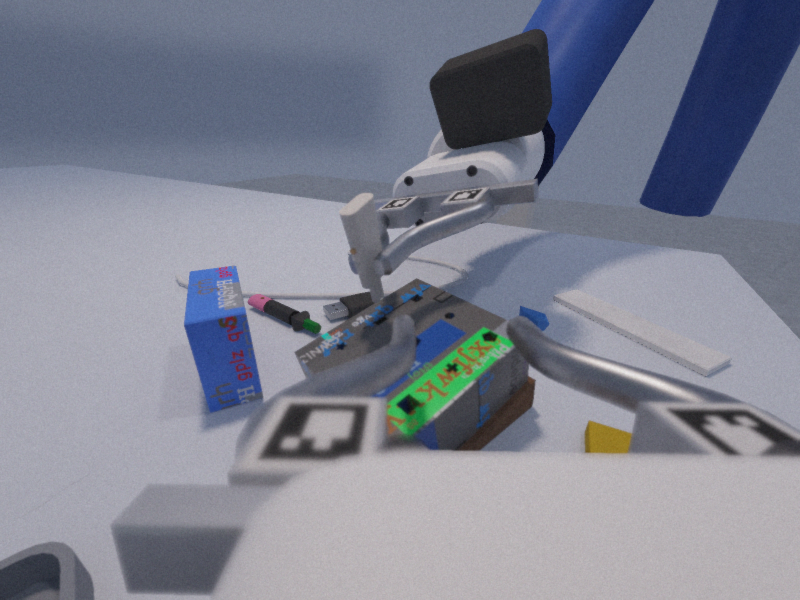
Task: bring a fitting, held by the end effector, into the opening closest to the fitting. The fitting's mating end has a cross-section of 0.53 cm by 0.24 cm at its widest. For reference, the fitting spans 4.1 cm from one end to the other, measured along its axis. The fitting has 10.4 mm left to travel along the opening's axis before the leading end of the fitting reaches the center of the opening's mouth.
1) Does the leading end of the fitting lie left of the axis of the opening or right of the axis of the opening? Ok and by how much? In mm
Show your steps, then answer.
Tip at (378, 298), opening at (381, 320)
Gap along the axis ≈ 10.4 mm
Pushed straight in, it lands at (383, 318)
Its miss has a component of 2.3 px right
Scale that way ≈ 2.4 px/mm
Offset = 2.3 / 2.4 = 1.0 mm
Final answer: 1.0 mm right

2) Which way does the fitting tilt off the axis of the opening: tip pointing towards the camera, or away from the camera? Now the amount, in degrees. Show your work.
Tip at (378, 298)
30 mm back along its center line: (363, 234)
If it were straight, that would be at (362, 229)
The difference has a component of 4.1 px towards the camera
At about 1.12 px/mm, that's 4.1 / 1.12 = 3.7 mm
Its back end leans asin(3.7 / 30) = 7° that way, so its tip points away from the camera
Final answer: 7° away

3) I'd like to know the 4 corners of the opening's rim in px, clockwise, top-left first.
(374, 322), (384, 316), (388, 318), (378, 325)

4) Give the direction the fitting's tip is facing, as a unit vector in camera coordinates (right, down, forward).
[0.13, 0.74, 0.66]

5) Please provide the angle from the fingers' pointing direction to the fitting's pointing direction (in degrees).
96

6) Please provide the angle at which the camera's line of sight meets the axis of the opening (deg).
53

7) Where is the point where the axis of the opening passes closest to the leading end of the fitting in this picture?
(376, 300)
